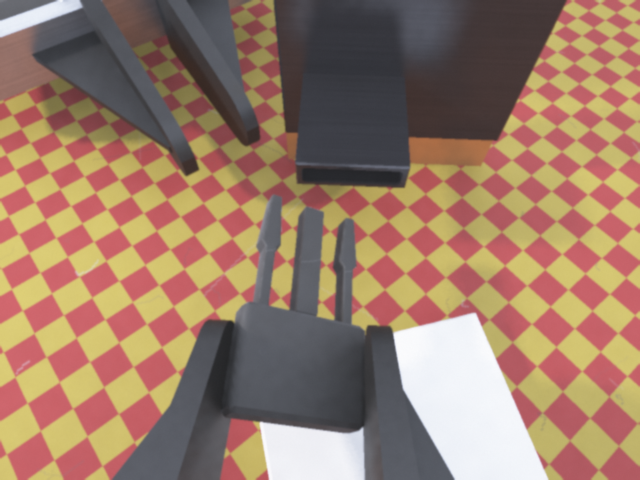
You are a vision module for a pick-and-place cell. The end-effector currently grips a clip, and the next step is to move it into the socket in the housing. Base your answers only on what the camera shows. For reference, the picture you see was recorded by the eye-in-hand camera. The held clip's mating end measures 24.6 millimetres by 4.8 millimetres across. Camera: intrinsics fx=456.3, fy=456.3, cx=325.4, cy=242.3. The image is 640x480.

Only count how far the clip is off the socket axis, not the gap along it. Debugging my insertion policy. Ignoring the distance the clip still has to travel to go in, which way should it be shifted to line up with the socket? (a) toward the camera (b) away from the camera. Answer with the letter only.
a
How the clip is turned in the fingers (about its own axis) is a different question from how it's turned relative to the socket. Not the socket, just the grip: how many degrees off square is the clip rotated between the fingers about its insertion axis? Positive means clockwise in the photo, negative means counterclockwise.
25°
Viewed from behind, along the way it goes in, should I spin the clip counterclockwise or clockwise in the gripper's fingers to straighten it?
counterclockwise
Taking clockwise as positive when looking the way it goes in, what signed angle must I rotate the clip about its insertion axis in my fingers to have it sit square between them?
-25°
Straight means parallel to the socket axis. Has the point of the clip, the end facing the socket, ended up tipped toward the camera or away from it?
Away from it
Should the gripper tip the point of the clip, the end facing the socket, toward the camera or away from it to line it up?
Toward the camera
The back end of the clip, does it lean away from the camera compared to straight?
No
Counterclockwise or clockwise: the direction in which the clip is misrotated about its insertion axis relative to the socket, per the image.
clockwise
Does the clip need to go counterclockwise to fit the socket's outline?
Yes
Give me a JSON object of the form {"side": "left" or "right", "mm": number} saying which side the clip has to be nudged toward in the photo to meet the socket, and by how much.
{"side": "right", "mm": 9.8}
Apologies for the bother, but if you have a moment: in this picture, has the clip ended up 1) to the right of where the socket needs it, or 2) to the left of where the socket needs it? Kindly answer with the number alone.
2
